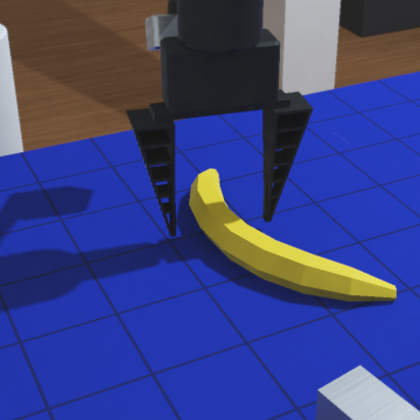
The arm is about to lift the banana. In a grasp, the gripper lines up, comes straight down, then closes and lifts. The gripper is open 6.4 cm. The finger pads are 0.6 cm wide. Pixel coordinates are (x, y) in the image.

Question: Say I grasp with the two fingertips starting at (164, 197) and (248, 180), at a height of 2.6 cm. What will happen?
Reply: The fingers miss it, and close on air.
